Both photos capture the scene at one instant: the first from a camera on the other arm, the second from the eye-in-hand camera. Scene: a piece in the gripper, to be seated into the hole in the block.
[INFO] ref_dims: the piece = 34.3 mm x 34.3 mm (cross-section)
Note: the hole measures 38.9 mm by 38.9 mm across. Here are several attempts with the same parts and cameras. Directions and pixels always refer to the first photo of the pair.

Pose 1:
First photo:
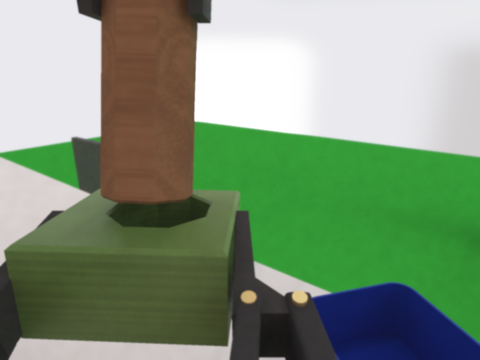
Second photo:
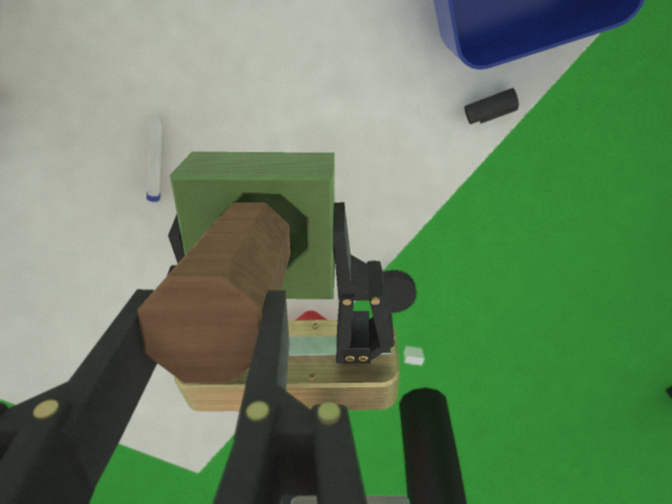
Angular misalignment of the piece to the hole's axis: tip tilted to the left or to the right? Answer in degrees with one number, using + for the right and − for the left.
-5
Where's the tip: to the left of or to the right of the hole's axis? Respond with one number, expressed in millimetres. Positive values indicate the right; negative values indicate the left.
-5.1
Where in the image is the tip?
(148, 197)
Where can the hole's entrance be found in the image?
(161, 207)

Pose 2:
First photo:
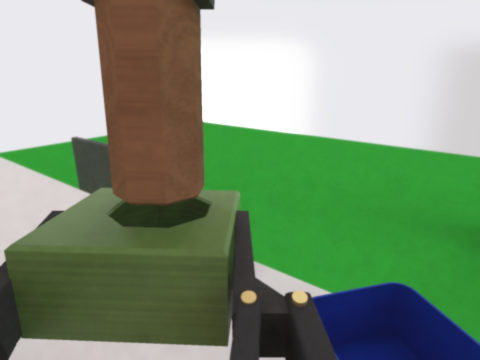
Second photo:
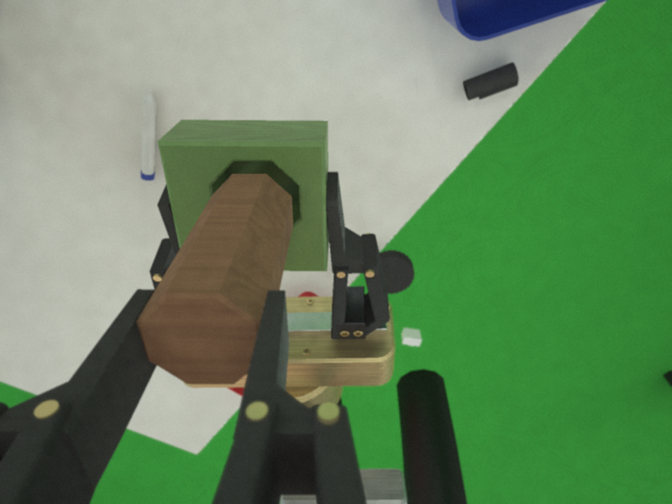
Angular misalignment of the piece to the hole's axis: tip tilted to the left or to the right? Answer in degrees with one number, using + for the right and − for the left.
0
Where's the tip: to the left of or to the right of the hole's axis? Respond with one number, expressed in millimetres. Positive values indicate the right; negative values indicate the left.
0.0
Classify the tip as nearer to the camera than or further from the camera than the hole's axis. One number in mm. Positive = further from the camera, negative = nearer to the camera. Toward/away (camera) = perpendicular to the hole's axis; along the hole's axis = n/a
0.0
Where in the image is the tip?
(160, 192)
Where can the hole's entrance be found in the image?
(161, 207)

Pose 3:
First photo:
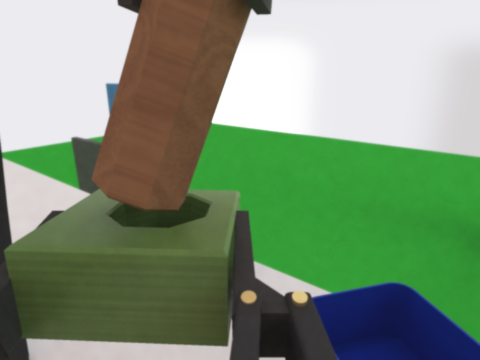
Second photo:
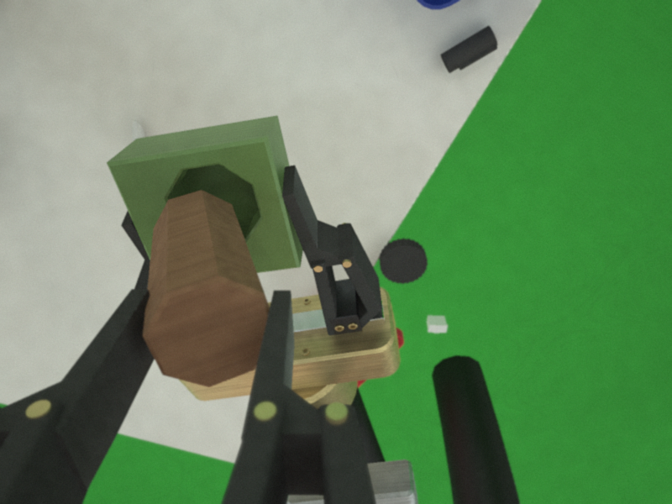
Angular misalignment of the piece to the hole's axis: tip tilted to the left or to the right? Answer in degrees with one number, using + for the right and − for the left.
-20
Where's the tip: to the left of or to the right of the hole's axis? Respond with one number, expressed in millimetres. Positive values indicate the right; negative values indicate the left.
-8.1
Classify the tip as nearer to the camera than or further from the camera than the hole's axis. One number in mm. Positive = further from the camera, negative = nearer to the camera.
-3.0
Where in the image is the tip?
(140, 192)
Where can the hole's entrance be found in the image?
(161, 207)
